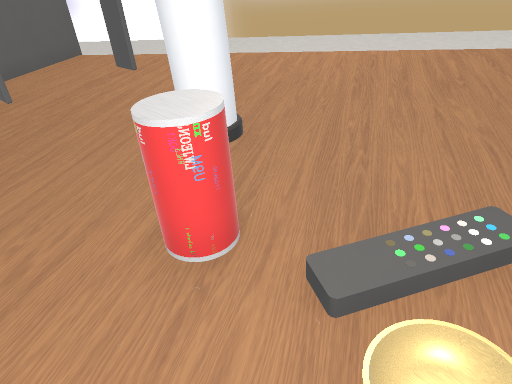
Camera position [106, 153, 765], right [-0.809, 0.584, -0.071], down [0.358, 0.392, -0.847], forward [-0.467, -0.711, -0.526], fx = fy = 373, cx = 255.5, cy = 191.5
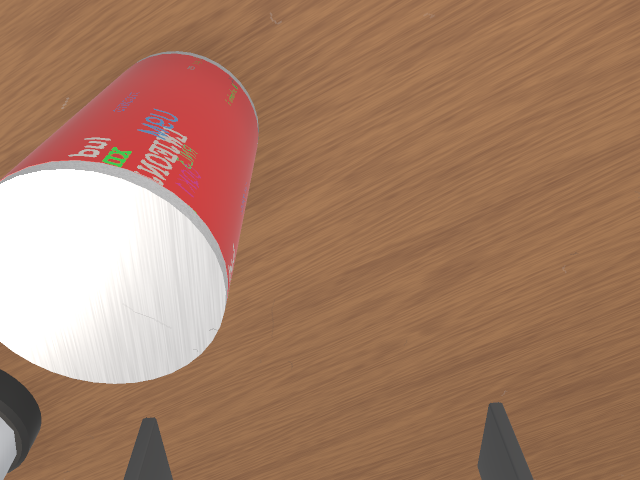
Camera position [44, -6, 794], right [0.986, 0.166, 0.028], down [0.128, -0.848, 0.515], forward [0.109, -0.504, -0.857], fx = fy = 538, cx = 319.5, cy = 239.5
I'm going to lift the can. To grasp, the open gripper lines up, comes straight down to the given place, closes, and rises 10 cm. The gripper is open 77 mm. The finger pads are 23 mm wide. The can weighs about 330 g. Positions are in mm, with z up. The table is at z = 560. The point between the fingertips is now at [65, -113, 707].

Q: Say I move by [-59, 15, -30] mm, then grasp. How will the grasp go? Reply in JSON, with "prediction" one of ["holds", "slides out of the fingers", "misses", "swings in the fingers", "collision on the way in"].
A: {"prediction": "holds"}
